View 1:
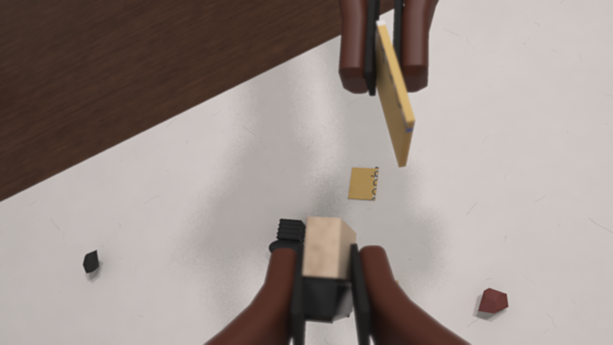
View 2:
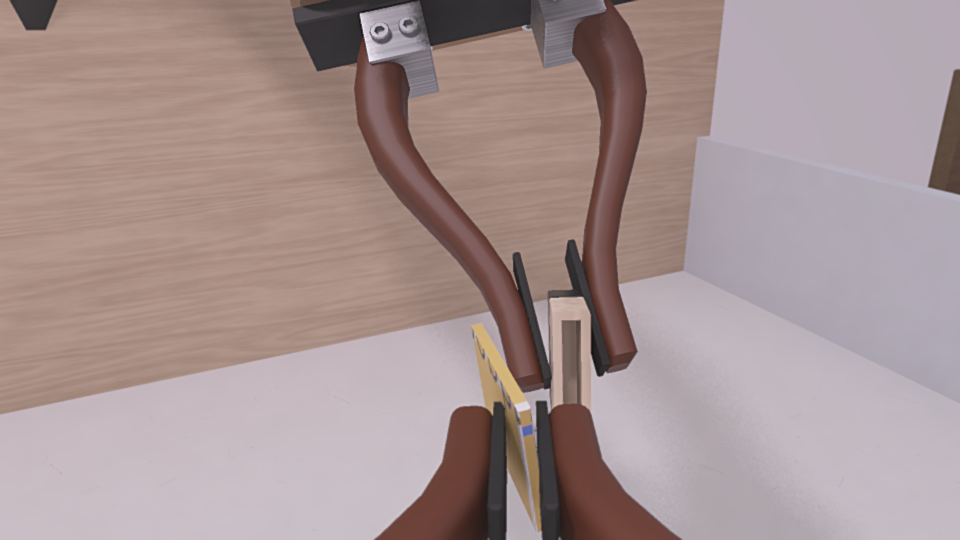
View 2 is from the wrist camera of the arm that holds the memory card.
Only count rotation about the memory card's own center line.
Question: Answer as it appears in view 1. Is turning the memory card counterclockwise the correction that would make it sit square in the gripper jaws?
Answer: yes
